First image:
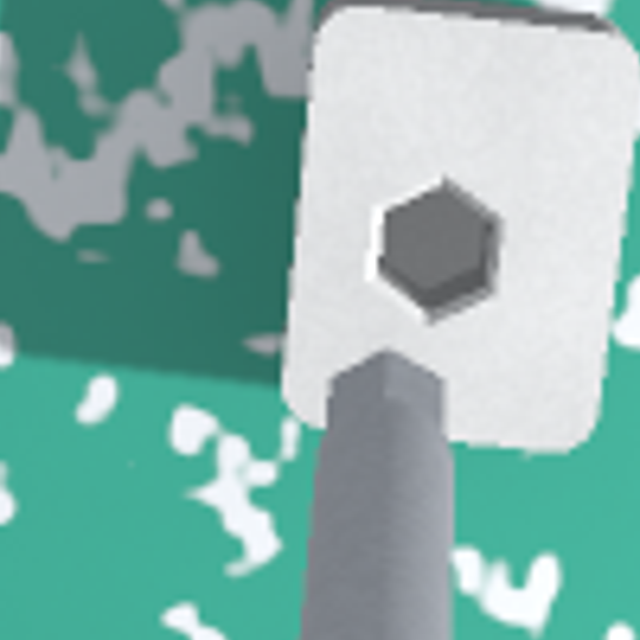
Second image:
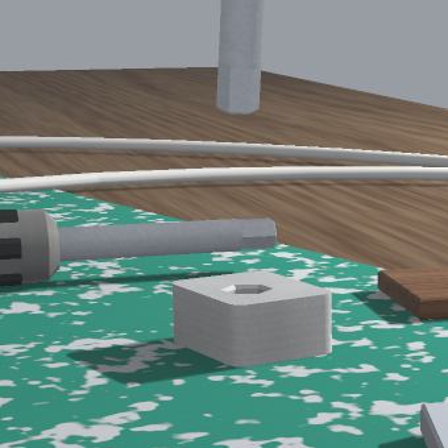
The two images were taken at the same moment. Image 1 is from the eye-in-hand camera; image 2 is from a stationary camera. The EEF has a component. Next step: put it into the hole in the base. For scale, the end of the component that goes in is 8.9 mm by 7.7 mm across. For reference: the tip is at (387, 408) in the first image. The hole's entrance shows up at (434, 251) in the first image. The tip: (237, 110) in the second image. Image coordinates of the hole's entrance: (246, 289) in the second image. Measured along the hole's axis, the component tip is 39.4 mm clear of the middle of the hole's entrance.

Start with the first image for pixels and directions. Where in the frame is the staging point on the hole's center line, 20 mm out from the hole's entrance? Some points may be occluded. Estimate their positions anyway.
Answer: (441, 297)
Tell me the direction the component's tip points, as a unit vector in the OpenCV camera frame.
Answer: [0.03, -0.56, 0.83]
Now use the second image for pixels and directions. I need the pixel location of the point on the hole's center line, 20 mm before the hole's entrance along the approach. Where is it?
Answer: (244, 198)
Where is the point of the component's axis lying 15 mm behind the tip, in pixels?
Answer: (241, 39)
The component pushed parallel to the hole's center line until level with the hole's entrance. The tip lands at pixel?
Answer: (241, 294)
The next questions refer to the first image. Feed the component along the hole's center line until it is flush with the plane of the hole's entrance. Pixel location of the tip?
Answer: (381, 302)
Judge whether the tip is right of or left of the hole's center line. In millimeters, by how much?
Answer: left, 4.1 mm
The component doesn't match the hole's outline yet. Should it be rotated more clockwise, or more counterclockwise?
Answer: It should be rotated more clockwise.
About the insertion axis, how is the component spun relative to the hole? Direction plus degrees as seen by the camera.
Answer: CCW 6°
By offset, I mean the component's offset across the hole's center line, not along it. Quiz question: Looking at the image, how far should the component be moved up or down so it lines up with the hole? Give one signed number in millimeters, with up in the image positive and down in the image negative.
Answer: +3.9 mm
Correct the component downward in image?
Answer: No
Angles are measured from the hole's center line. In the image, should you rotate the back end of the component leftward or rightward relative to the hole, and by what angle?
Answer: Rightward, 2°
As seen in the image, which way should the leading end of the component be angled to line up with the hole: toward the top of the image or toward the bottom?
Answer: bottom
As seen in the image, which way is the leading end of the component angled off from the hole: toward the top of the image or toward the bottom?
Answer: top
